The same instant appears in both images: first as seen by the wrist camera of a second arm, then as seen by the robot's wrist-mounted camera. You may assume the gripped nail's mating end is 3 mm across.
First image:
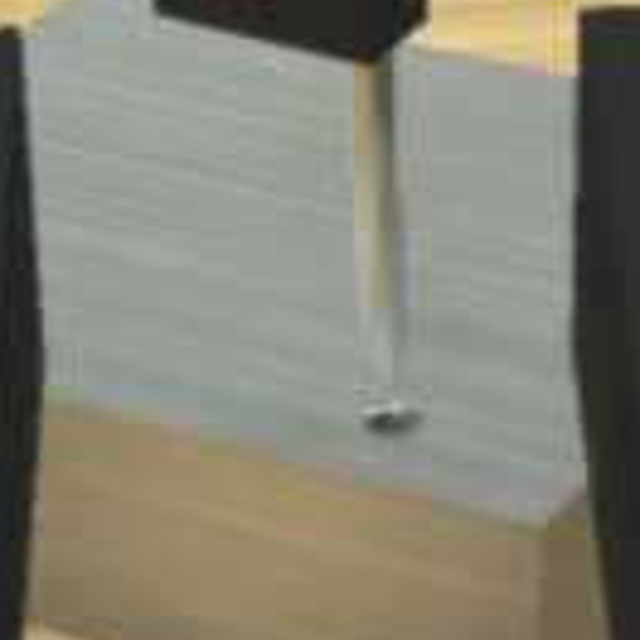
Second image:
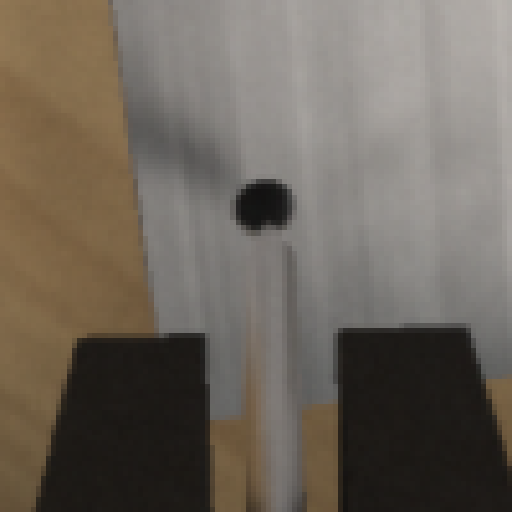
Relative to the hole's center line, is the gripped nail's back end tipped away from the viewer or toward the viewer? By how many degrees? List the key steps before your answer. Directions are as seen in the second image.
Tip at (268, 226)
30 mm back along its center line: (275, 495)
If it were straight, that would be at (337, 495)
The difference has a component of 13.7 px toward the viewer
At about 17.23 px/mm, that's 13.7 / 17.23 = 0.8 mm
Its back end leans asin(0.8 / 30) = 2° that way, so its tip points away from the viewer
Answer: Toward, 2°
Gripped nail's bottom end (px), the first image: (391, 387)
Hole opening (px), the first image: (391, 421)
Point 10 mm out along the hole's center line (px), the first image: (392, 276)
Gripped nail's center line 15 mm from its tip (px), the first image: (378, 175)
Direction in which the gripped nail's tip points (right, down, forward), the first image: [0.09, 0.82, 0.56]
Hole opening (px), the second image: (264, 208)
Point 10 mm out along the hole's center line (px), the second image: (284, 286)
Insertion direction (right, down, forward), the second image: [-0.07, -0.57, 0.82]
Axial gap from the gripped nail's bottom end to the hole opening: 2.4 mm
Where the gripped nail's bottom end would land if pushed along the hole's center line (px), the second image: (263, 208)
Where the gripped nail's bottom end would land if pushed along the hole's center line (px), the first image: (391, 421)
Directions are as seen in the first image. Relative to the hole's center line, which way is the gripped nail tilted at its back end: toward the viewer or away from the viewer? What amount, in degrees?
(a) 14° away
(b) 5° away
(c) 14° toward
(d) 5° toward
d
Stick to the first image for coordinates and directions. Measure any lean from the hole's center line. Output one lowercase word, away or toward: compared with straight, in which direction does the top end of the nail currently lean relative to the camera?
toward
